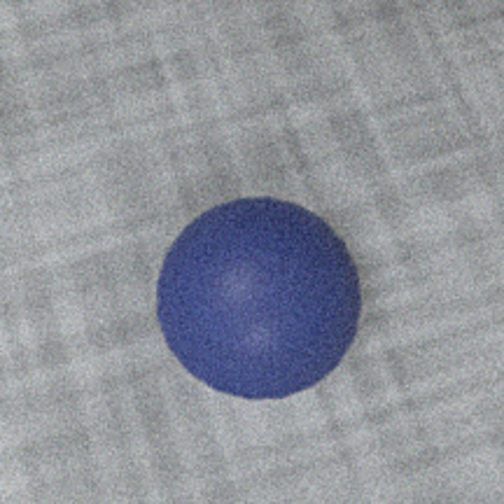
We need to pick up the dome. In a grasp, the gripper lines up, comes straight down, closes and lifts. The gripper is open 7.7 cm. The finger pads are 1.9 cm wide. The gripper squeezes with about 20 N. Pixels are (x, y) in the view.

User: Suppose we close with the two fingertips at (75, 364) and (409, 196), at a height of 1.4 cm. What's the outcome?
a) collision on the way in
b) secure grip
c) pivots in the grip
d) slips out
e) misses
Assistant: d
